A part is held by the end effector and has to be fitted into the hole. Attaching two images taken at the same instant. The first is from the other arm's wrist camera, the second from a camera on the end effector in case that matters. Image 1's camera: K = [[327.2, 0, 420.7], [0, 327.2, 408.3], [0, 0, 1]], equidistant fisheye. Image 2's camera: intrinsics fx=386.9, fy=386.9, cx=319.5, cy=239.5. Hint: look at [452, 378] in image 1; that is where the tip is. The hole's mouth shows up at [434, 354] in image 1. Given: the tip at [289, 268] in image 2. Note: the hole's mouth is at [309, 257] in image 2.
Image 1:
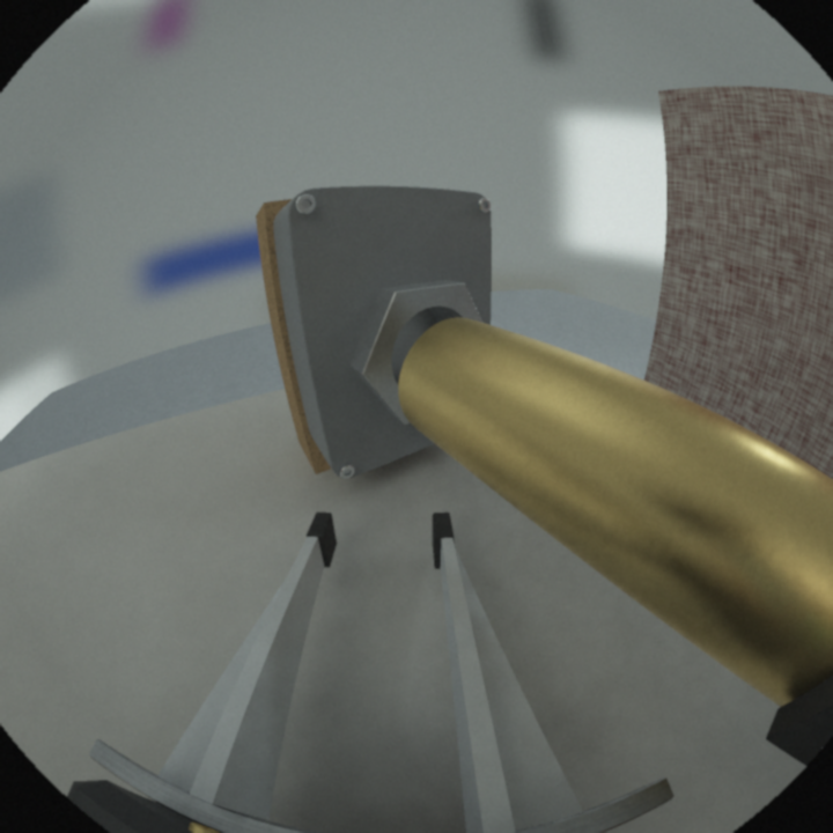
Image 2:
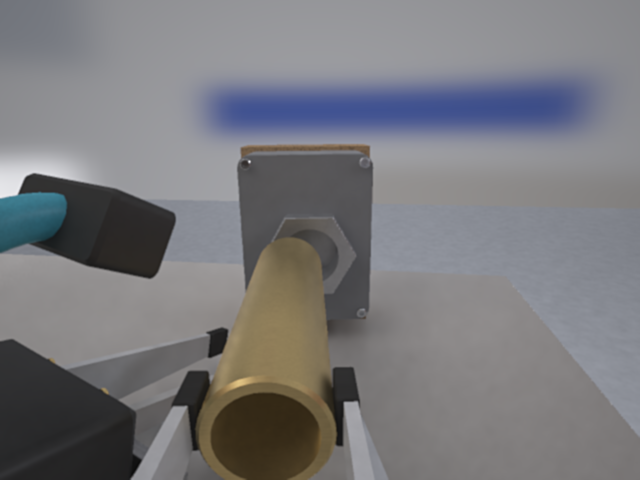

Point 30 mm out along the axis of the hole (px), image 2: [310, 274]
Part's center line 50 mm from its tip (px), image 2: [284, 307]
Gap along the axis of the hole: 25.1 mm
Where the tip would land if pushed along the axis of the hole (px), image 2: [291, 254]
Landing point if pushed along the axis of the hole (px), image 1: [408, 355]

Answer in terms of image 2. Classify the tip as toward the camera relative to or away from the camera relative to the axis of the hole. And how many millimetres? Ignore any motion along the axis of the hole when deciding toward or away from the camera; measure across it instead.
Toward, 1.4 mm

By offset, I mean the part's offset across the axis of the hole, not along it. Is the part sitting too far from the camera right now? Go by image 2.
No

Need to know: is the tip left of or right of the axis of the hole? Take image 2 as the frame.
Left

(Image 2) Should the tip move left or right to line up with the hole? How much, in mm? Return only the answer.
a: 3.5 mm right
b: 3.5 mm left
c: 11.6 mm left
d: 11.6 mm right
d

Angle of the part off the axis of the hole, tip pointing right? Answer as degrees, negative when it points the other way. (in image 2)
0.0

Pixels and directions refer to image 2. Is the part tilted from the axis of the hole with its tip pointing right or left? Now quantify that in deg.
0.0°
